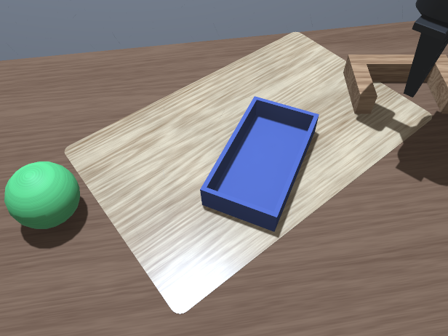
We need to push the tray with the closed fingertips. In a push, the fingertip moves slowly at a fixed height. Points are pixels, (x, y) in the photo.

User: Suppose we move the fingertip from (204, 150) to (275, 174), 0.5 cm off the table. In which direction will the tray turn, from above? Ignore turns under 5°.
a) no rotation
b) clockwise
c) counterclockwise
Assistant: c
